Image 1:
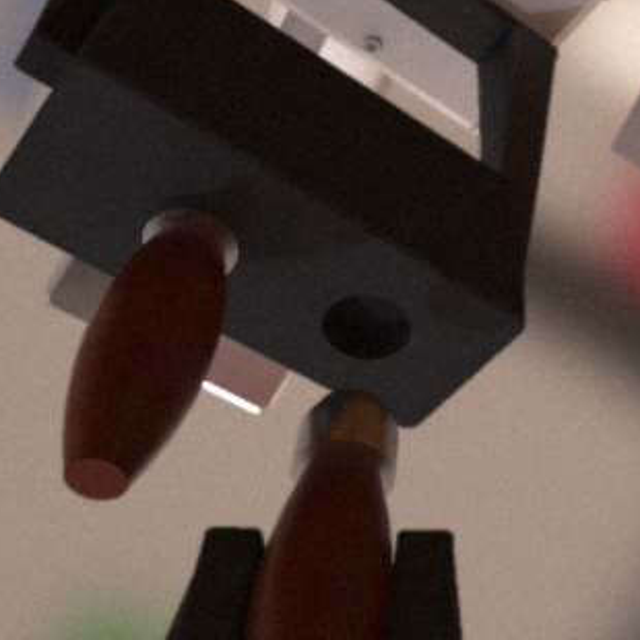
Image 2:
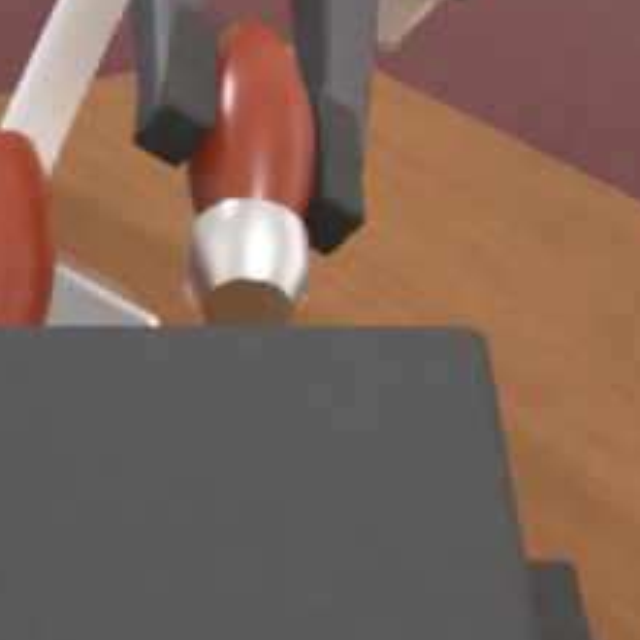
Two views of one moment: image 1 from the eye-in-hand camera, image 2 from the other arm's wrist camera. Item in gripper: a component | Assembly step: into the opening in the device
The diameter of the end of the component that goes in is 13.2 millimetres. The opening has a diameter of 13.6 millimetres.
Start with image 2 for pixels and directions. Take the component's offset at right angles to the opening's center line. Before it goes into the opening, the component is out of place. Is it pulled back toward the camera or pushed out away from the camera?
Pushed out

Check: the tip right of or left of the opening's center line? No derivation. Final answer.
left
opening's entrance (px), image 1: (366, 328)
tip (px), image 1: (352, 413)
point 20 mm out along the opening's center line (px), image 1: (350, 431)
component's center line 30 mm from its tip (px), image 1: (318, 625)
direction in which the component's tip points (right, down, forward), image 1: [0.00, -0.55, 0.83]
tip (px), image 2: (247, 310)
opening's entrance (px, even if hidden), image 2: (260, 442)
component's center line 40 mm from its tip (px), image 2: (250, 84)
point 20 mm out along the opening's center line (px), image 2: (260, 287)
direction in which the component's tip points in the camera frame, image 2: [0.00, 0.57, -0.82]
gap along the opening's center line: 19.2 mm
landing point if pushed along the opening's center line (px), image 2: (245, 460)
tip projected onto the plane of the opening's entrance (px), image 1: (368, 314)
